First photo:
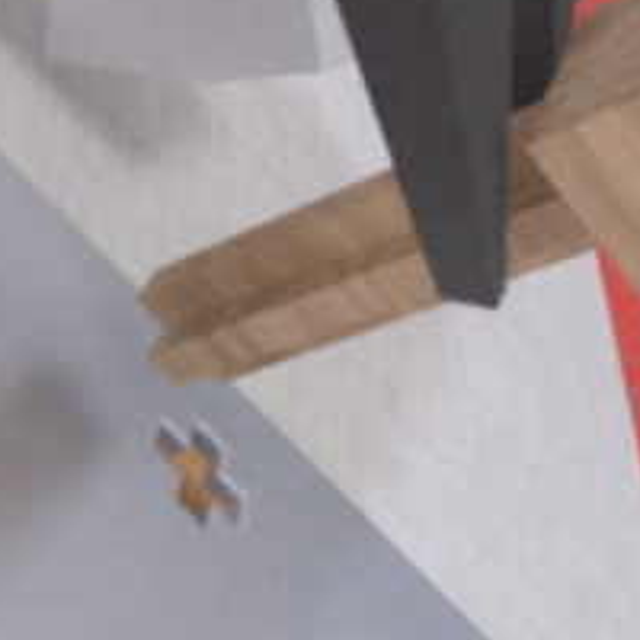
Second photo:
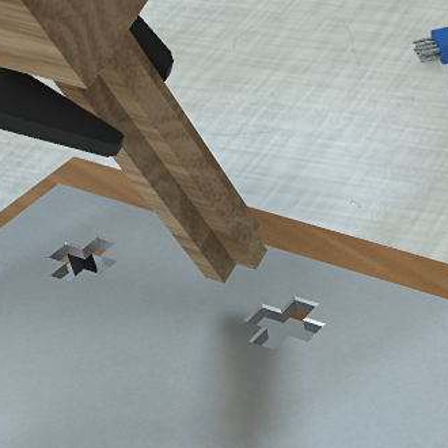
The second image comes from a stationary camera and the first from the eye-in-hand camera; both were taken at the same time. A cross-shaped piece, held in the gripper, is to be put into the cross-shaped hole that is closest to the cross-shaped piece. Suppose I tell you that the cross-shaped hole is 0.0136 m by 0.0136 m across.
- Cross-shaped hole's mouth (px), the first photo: [203, 474]
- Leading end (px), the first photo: [188, 327]
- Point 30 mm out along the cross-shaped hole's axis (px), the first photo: [422, 341]
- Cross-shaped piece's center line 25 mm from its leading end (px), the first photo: [353, 262]
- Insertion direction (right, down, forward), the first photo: [-0.82, 0.48, 0.31]
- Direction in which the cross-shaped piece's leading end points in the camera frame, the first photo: [-0.77, 0.25, 0.59]
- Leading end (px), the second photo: [232, 251]
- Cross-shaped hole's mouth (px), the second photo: [284, 322]
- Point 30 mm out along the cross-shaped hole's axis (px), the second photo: [251, 182]
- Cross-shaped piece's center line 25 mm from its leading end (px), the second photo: [171, 165]
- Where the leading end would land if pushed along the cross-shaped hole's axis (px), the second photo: [242, 288]
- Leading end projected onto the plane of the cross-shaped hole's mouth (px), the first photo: [127, 366]

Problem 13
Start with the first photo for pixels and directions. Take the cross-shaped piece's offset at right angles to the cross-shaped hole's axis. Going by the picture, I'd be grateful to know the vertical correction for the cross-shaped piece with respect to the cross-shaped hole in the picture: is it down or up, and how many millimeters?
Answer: Down, 14.2 mm

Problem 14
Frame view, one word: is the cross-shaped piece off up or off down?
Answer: up

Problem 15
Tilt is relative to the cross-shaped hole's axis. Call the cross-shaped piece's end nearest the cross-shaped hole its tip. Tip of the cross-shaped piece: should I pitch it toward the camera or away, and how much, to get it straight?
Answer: Toward, 19°

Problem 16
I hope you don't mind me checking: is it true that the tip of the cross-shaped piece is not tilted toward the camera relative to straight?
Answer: Yes

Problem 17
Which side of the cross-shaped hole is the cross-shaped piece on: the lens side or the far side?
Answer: the lens side

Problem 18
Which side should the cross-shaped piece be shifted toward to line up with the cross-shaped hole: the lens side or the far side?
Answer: the far side

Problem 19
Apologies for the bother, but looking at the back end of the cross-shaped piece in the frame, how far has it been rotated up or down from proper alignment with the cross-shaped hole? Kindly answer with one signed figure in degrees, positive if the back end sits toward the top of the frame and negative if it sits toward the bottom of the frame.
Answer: -8°

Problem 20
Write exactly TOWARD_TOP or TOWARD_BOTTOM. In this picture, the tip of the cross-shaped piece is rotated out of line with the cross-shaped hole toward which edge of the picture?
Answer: TOWARD_TOP

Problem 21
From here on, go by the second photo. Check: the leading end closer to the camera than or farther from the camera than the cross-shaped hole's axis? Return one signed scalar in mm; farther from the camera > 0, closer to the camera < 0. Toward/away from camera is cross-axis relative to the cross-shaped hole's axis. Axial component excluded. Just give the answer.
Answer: 12.9

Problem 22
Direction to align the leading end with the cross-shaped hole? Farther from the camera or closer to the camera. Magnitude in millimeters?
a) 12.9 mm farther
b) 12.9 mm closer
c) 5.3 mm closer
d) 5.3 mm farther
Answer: b

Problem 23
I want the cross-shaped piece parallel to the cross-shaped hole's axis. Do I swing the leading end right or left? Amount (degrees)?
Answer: 15 deg left
